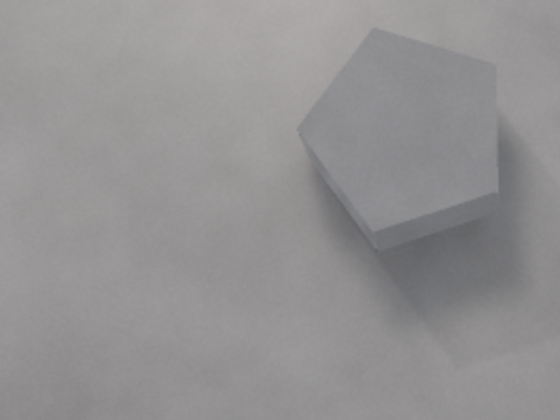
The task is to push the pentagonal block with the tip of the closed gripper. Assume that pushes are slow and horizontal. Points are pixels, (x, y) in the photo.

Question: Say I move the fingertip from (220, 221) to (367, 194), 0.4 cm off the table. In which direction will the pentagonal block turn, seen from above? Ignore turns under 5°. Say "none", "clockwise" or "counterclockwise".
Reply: counterclockwise
